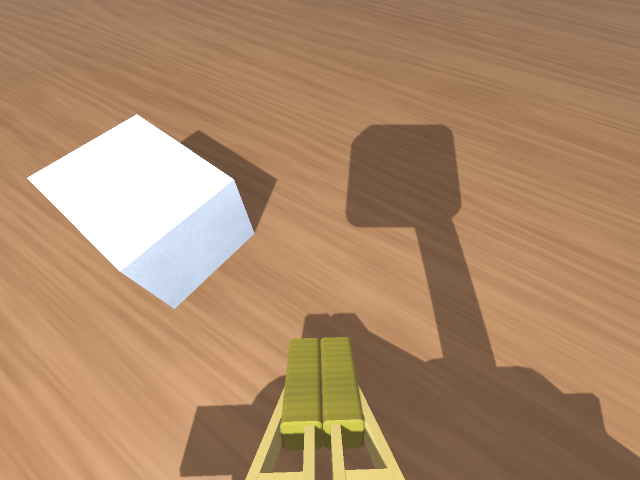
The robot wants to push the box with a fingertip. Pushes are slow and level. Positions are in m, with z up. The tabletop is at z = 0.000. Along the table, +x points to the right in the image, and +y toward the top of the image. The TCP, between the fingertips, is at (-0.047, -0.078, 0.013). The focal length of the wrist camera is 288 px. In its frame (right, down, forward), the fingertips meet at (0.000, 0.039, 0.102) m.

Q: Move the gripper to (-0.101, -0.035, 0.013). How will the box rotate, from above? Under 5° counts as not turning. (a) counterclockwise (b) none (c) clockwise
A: b
